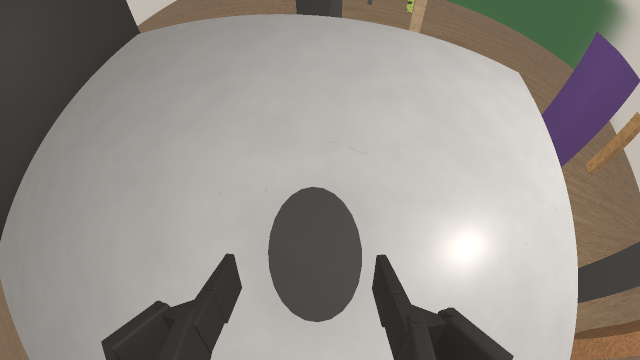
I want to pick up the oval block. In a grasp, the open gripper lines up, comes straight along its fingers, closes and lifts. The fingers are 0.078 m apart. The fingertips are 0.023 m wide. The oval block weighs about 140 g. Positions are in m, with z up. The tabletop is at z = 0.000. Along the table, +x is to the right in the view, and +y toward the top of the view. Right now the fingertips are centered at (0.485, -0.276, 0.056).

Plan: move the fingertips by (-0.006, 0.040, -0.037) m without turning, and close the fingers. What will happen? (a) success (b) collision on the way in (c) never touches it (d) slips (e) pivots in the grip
b

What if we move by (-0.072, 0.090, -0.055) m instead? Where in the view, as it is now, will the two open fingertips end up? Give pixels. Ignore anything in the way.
(204, 182) and (277, 181)

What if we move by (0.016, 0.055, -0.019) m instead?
(276, 200) and (383, 198)
